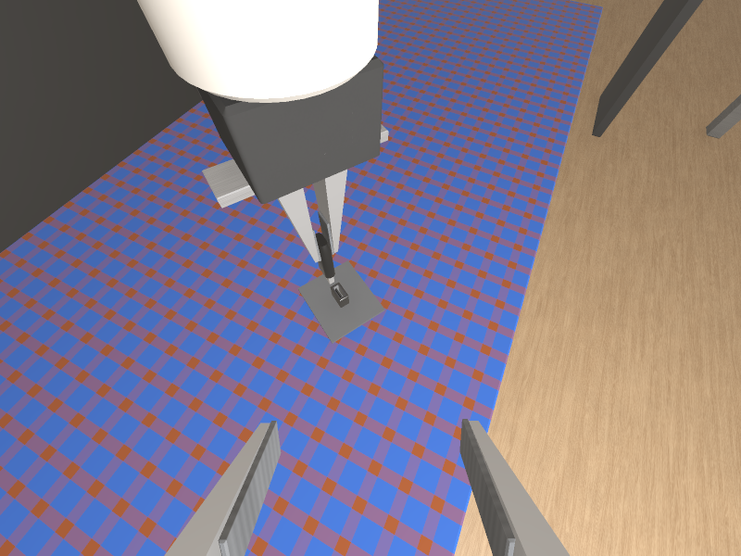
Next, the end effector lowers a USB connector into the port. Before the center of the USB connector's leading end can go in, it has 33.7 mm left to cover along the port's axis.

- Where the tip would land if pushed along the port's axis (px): [332, 295]
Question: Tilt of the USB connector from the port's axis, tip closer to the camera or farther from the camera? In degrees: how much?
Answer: 0.0°
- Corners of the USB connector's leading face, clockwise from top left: [322, 273], [327, 271], [334, 281], [329, 284]
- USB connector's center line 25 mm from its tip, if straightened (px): [325, 261]
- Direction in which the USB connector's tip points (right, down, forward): [-0.02, 0.49, 0.87]
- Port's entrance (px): [339, 291]
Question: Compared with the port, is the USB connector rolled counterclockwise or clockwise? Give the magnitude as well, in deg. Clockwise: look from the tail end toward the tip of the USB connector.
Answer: 1.6° clockwise
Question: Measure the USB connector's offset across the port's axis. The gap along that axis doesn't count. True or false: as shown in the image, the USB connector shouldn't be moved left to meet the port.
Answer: True
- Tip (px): [328, 277]
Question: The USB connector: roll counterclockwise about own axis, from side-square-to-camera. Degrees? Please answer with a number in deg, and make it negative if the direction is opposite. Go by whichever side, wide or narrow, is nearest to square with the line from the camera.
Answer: 17.9
